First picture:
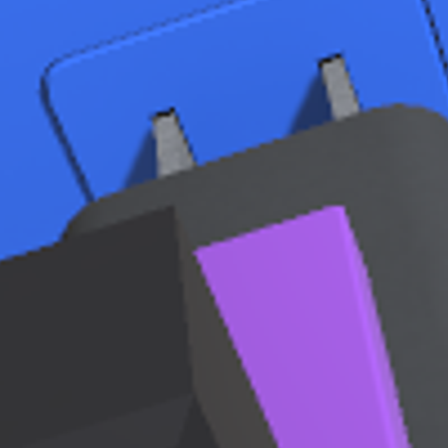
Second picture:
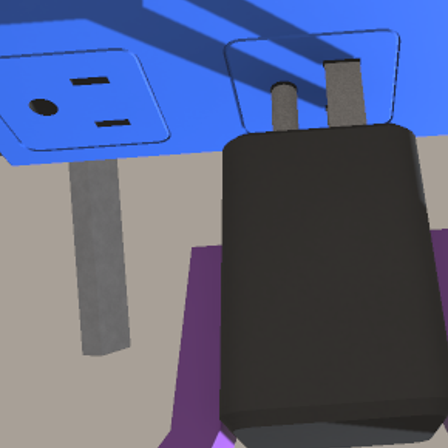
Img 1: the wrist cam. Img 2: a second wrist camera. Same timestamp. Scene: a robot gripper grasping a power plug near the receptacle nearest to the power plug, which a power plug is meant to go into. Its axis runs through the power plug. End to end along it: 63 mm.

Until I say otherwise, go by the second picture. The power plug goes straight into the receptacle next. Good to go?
Yes. It's lined up and straight, so push it straight in.
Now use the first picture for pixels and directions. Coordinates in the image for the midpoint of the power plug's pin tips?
[281, 175]
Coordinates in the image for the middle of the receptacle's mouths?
[280, 175]
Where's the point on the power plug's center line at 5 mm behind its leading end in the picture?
[289, 214]
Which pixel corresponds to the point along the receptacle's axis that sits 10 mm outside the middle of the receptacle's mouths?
[295, 255]
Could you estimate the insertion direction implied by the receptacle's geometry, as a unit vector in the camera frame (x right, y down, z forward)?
[-0.07, -0.52, 0.85]
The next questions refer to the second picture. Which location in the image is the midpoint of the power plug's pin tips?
[315, 88]
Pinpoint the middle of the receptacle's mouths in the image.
[314, 87]
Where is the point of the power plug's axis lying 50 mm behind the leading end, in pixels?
[333, 348]
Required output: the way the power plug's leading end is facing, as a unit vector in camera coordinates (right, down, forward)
[-0.06, -0.88, 0.47]
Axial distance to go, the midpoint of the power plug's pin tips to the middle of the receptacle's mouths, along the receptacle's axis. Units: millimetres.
0.1 mm
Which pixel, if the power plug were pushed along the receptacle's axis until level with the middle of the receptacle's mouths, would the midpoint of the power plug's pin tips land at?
[315, 88]
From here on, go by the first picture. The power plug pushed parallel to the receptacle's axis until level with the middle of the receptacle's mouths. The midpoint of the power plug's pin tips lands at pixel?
[281, 174]
